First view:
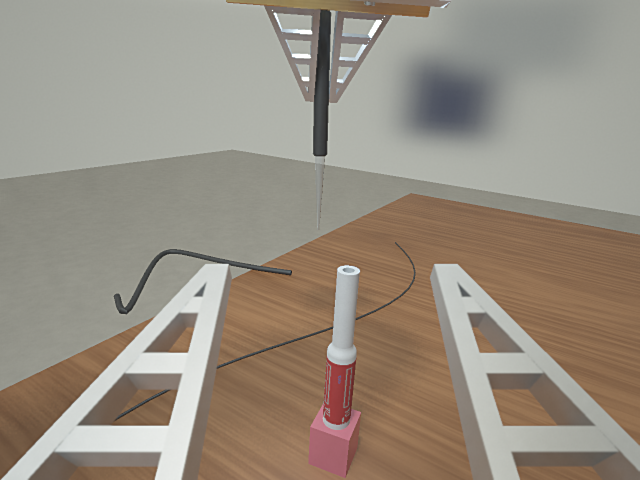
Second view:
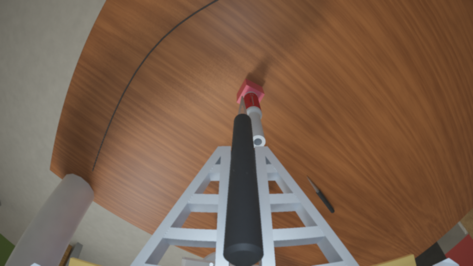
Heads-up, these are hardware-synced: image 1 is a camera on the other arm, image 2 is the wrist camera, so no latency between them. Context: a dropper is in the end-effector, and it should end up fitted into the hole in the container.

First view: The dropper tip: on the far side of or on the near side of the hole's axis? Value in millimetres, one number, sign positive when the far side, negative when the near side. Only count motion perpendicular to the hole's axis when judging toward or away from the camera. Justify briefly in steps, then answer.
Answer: The first view: tip at [318, 229], hole at [348, 270]
The second view: tip at [242, 96], hole at [257, 141]
Let g be the gap along the axis, d the offset away from the first view's camera, and s the offset to the right in the first view
s ≈ -18.3 mm
In the first view it looks 22.6 mm out along the axis: 0.91 g + 0.41 d + 0.02 s = 22.6
In the second view it looks -30.9 mm out along the axis: 0.52 g - 0.81 d + 0.28 s = -30.9
Solving: g = 8.5 mm, d = 37.2 mm
Answer: 37.2

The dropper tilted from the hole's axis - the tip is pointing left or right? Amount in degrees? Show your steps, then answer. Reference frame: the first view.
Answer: Tip at [318, 229]
50 mm back along its center line: [320, 144]
If it were straight, that would be at [322, 145]
The difference has a component of 2.6 px left
At about 1.78 px/mm, that's 2.6 / 1.78 = 1.5 mm
Its back end leans asin(1.5 / 50) = 2° that way, so its tip points right
Answer: Right, 2 deg

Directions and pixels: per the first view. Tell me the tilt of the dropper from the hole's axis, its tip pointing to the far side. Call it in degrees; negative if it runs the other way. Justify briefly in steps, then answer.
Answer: If it were straight, the dropper would be seen about 71° from end-on
It's seen about 75° from end-on
Its back end leans 75 - 71 = 4° to the far side, so its tip points to the near side
Answer: -4
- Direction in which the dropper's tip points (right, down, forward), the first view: [-0.02, 0.96, 0.29]
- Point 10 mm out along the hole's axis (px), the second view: [259, 148]
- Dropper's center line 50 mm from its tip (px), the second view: [242, 126]
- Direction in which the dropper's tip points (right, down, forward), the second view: [0.02, -0.42, 0.91]
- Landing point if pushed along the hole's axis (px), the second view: [241, 92]
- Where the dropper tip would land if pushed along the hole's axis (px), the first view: [317, 242]
